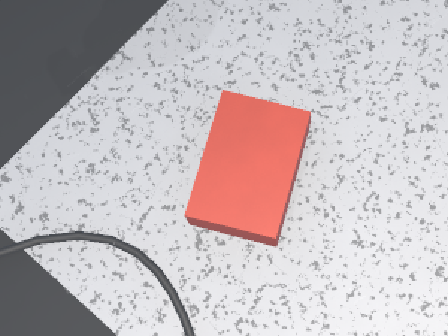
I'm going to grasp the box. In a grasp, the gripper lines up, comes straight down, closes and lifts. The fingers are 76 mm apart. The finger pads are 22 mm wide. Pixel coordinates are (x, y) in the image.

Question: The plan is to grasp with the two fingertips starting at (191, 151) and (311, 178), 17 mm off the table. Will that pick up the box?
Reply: Yes.
